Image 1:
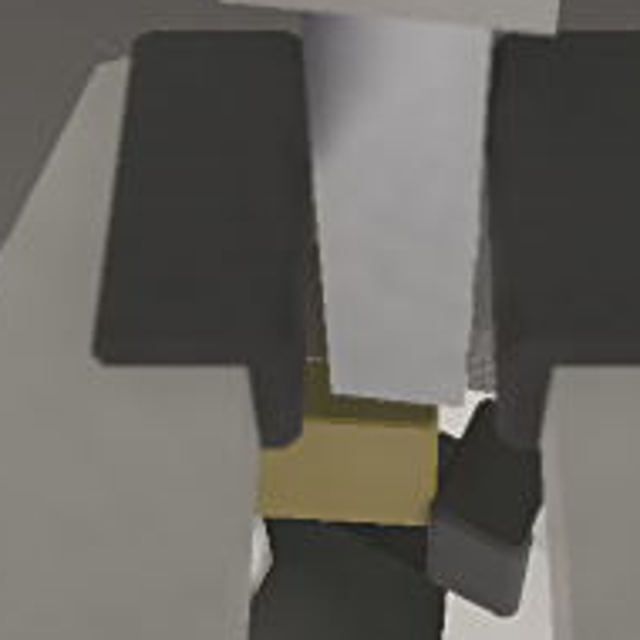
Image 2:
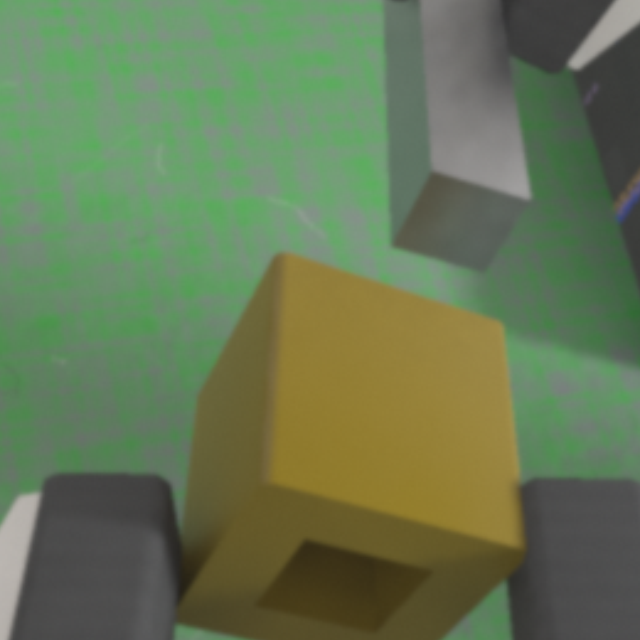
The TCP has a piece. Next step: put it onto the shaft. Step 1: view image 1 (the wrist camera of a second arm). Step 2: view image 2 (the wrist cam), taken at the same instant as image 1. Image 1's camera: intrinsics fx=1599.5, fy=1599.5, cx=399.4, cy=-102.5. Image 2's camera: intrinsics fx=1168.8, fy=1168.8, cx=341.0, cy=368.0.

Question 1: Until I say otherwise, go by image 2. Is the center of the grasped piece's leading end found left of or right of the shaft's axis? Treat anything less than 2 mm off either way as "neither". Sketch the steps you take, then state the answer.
Leading end at (344, 361), shaft at (459, 224)
Gap along the axis ≈ 10.0 mm
Pushed straight on, it lands at (345, 262)
Its miss has a component of 115.5 px left
Scale that way ≈ 13.47 px/mm
Offset = 115.5 / 13.47 = 8.6 mm
So: Left
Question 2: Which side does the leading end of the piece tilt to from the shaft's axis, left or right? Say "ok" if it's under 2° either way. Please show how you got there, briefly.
Leading end at (344, 361)
10 mm back along its center line: (343, 477)
If it were straight, that would be at (343, 477)
The difference has a component of 0.5 px left
At about 15.52 px/mm, that's 0.5 / 15.52 = 0.0 mm
Its back end leans asin(0.0 / 10) = 0° that way
So: ok
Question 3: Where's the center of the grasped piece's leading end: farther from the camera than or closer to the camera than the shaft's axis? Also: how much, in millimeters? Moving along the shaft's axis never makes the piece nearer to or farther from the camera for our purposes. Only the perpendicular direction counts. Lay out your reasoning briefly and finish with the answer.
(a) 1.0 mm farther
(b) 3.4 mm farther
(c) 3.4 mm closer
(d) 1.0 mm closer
Image 2: leading end at (344, 361), shaft at (459, 224)
Image 1: leading end at (321, 301), shaft at (405, 338)
Let g be the gap along the axis, d the offset away from image 2's camera, and s the offset to the right in image 2
s ≈ -8.6 mm
In image 2 it looks 8.7 mm out along the axis: 0.67 g + 0.74 d + 0.06 s = 8.7
In image 1 it looks -2.4 mm out along the axis: 0.42 g - 0.78 d + 0.46 s = -2.4
Solving: g = 10.0 mm, d = 3.4 mm
So: b
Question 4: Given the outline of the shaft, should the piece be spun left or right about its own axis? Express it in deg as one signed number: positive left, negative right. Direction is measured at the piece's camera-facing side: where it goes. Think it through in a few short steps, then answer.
Across its leading end, its midline runs from (233, 327) to (449, 393)
Matched to the shaft, that would run from (230, 332) to (452, 388)
So it's rolled about 4° right
So: 4
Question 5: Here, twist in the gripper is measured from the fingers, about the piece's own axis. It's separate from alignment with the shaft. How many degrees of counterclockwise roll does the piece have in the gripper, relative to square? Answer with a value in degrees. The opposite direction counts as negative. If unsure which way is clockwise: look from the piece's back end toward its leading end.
-24
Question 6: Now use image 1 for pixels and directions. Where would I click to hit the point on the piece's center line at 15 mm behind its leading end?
(328, 392)
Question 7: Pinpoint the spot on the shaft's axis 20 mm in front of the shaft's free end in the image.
(404, 464)
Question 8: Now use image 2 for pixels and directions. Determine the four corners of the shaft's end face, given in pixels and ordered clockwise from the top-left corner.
(431, 170), (531, 200), (484, 273), (390, 246)
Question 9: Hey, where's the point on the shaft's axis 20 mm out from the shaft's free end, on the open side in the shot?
(478, 440)
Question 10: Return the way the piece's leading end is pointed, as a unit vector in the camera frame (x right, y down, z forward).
[0.01, -0.75, 0.66]
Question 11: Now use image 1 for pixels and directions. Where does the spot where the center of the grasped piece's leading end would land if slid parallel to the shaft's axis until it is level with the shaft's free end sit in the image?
(315, 228)
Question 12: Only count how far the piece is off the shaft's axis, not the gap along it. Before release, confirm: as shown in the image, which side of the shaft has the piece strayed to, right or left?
Left
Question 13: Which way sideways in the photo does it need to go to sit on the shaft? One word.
right
